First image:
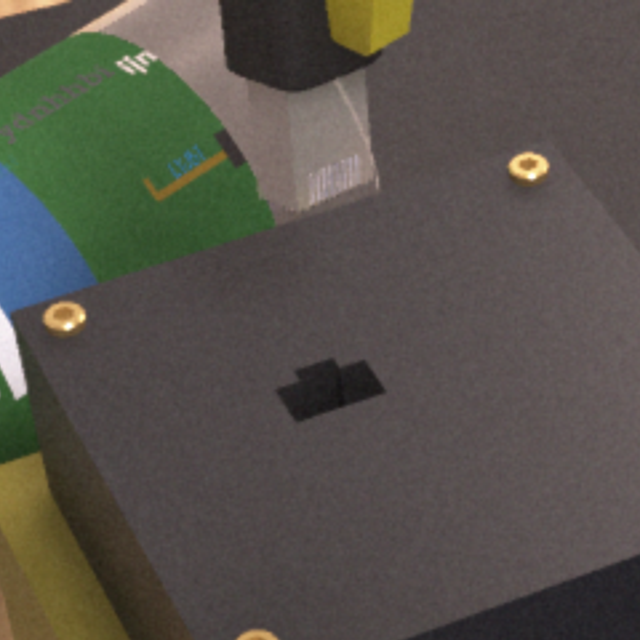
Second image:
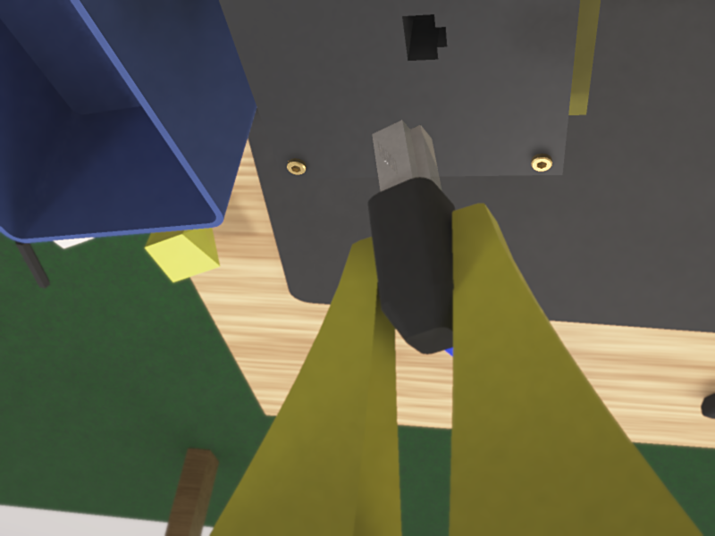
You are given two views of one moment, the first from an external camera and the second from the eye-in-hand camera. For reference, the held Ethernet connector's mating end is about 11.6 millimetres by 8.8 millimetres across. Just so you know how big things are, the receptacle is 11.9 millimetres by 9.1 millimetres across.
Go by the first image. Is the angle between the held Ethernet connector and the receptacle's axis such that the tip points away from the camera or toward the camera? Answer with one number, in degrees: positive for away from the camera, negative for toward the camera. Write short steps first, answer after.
Tip at [316, 190]
20 mm back along its center line: [300, 19]
If it were straight, that would be at [298, 40]
The difference has a component of 24.6 px away from the camera
At about 5.3 px/mm, that's 24.6 / 5.3 = 4.6 mm
Its rear end leans asin(4.6 / 20) = 13° that way, so its tip points toward the camera
So: -13
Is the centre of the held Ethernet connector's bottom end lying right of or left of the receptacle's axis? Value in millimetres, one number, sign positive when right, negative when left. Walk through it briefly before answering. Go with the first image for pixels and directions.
Tip at [316, 190], receptacle at [330, 391]
Gap along the axis ≈ 30.8 mm
Pushed straight in, it lands at [341, 396]
Its miss has a component of 9.9 px right
Scale that way ≈ 8.27 px/mm
Offset = 9.9 / 8.27 = 1.2 mm
So: 1.2
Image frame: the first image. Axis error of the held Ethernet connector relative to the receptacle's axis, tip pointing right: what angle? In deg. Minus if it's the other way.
-2
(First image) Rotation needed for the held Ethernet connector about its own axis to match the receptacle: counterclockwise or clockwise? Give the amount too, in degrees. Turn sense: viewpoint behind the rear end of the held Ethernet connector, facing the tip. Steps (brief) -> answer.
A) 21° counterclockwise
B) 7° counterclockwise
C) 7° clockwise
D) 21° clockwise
Across its tip, its midline runs from [278, 206] to [353, 173]
Matched to the receptacle, that would run from [268, 200] to [363, 179]
So it's rolled about 21° counterclockwise
So: D
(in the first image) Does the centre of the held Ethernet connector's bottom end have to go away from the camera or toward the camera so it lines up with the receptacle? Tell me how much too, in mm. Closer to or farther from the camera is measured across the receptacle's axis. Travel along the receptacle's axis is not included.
away, 1.2 mm
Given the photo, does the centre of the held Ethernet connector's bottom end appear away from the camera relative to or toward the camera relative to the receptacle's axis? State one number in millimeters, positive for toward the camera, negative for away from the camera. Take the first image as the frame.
1.2
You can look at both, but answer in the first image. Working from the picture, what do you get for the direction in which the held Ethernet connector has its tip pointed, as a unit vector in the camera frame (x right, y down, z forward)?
[0.04, 0.82, 0.57]
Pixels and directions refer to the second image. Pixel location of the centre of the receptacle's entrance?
[420, 38]
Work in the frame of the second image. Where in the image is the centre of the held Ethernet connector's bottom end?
[400, 142]
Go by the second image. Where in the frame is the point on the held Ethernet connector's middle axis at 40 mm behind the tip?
[431, 324]
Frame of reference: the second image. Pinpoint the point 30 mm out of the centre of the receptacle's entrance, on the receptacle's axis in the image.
[408, 136]
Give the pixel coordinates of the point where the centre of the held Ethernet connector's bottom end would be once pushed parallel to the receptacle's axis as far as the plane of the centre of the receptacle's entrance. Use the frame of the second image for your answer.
[414, 41]
